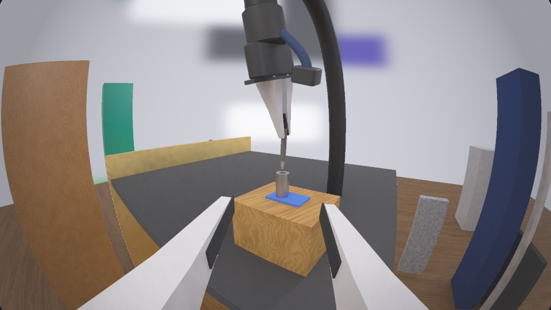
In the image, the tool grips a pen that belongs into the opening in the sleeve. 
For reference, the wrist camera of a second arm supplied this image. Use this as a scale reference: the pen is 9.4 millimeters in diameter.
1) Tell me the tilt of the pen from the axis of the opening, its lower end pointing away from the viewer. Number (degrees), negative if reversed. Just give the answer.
+13
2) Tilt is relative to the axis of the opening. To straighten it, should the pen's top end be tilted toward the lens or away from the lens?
Away from the lens, 13 degrees.
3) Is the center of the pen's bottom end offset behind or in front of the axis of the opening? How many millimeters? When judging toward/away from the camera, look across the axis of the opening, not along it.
Can't tell exactly from this view: probably between 15.0 mm in front and 12.0 mm behind. I'd look again from closer, or from another side.
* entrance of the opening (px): (282,172)
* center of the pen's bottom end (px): (282,171)
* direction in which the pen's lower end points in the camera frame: [-0.04, 0.92, 0.40]
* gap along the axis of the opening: 2.4 mm
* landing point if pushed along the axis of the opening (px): (281,172)
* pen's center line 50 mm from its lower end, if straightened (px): (282,142)
